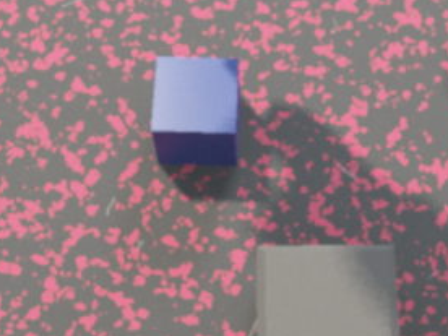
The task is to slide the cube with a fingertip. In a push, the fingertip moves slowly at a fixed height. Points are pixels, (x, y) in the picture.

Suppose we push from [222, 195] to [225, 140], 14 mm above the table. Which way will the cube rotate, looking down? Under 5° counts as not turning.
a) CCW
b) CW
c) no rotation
a
